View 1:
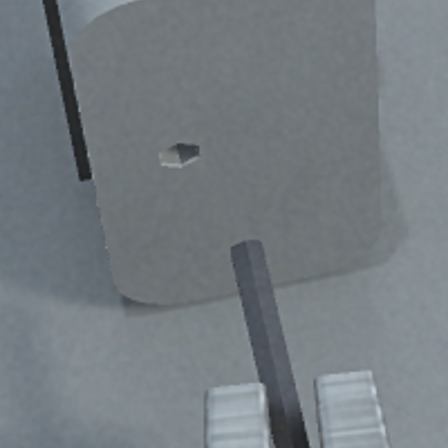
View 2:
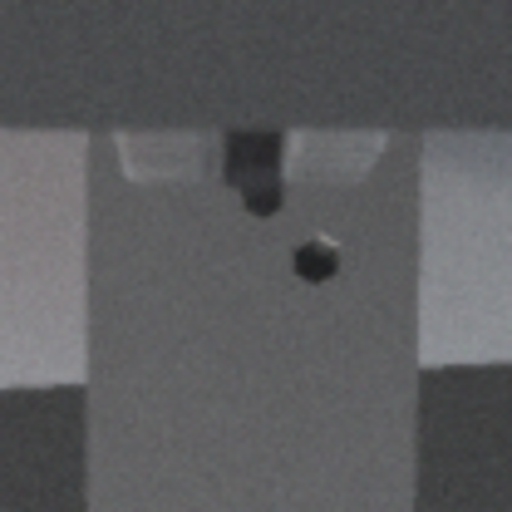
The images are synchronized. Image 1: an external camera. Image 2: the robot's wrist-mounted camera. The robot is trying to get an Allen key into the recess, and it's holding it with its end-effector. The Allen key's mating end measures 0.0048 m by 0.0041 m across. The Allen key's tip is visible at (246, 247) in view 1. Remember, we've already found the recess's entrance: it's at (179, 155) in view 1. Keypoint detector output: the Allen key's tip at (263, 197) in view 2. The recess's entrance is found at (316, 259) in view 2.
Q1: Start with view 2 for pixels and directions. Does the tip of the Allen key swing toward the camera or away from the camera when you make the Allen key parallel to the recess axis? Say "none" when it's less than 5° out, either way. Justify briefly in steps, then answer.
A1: If it were straight, the Allen key would be seen about 19° from end-on
It's seen about 21° from end-on
Its tail end leans 21 - 19 = 2° away from the camera, so its tip points toward the camera
Answer: none

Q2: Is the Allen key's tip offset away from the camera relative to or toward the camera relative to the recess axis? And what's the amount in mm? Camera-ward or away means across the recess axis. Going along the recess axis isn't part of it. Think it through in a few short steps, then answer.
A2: View 2: tip at (263, 197), recess at (316, 259)
View 1: tip at (246, 247), recess at (179, 155)
Let g be the gap along the axis, d the offset away from view 2's camera, and s the offset to the right in view 2
s ≈ -5.7 mm
In view 2 it looks 5.8 mm out along the axis: 0.29 g + 0.96 d + 0.06 s = 5.8
In view 1 it looks 13.4 mm out along the axis: 0.85 g + 0.53 d - 0.02 s = 13.4
Solving: g = 14.3 mm, d = 2.1 mm
Answer: 2.1 mm away

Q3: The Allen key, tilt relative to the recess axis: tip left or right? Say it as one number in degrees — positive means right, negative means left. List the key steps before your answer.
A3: Tip at (263, 197)
10 mm back along its center line: (262, 156)
If it were straight, that would be at (261, 160)
The difference has a component of 0.3 px right
At about 10.62 px/mm, that's 0.3 / 10.62 = 0.0 mm
Its tail end leans asin(0.0 / 10) = 0° that way
Answer: 0

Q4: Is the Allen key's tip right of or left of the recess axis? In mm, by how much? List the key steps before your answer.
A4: Tip at (263, 197), recess at (316, 259)
Gap along the axis ≈ 14.2 mm
Pushed straight in, it lands at (266, 241)
Its miss has a component of 50.7 px left
Scale that way ≈ 8.87 px/mm
Offset = 50.7 / 8.87 = 5.7 mm
Answer: 5.7 mm left
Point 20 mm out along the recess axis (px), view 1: (209, 287)
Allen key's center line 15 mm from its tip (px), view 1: (270, 351)
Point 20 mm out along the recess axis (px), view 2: (321, 197)
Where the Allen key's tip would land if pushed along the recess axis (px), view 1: (224, 155)

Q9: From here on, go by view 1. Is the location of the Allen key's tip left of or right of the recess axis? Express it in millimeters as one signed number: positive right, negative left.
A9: 5.6

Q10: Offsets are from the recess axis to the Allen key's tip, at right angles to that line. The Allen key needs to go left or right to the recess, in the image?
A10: Left
